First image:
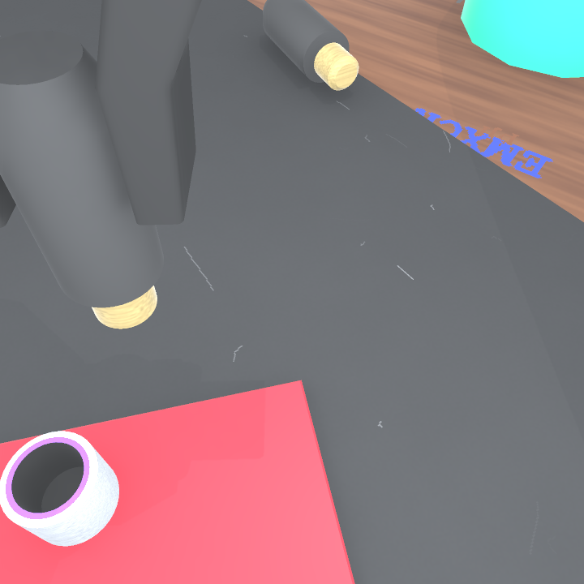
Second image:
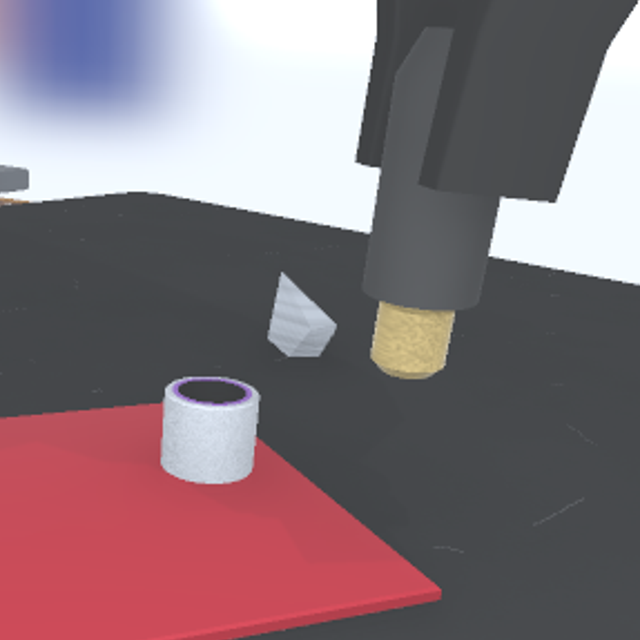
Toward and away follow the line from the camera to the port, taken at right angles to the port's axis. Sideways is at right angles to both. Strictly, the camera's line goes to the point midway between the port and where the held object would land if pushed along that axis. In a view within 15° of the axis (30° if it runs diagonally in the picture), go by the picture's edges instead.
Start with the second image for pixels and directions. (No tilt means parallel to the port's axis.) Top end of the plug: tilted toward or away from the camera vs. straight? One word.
toward

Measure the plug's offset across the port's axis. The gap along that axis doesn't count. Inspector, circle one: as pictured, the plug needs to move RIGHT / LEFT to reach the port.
Left

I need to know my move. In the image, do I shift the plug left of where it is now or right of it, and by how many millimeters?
Left of it, 34.1 mm

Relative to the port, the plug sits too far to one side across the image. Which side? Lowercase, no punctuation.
right
